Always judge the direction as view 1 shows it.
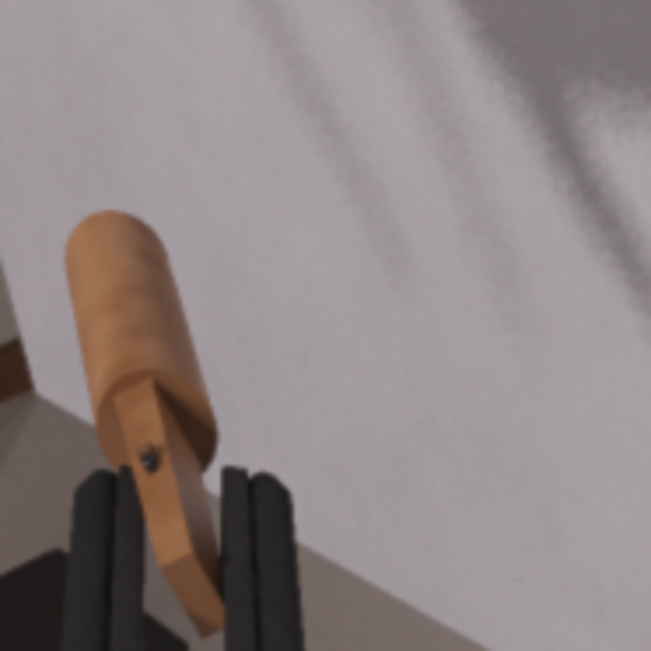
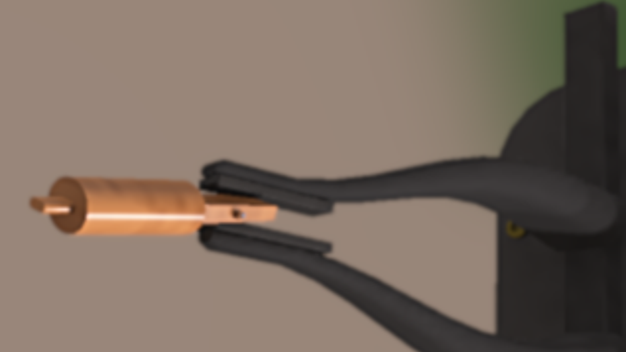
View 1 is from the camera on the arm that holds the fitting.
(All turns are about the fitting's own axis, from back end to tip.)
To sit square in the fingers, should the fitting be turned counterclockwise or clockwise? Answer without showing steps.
clockwise
